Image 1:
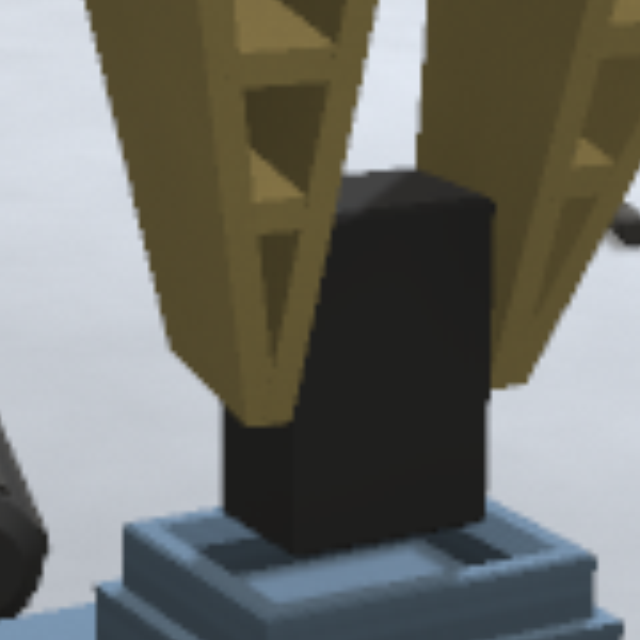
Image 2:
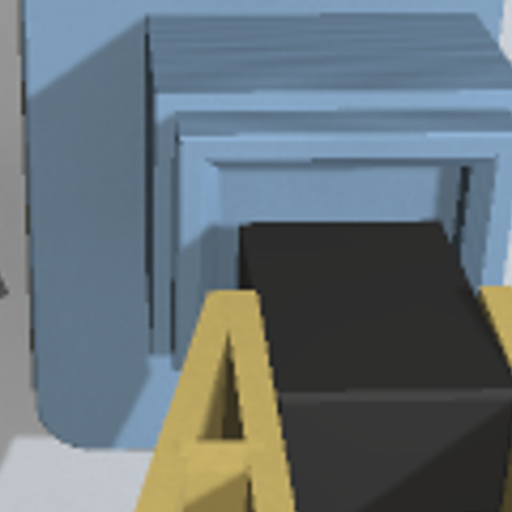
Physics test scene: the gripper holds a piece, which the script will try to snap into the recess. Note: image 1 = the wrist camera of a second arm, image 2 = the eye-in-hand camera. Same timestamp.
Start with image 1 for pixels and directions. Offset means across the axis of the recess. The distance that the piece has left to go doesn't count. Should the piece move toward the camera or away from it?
away
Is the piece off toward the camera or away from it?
toward
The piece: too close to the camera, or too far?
Too close
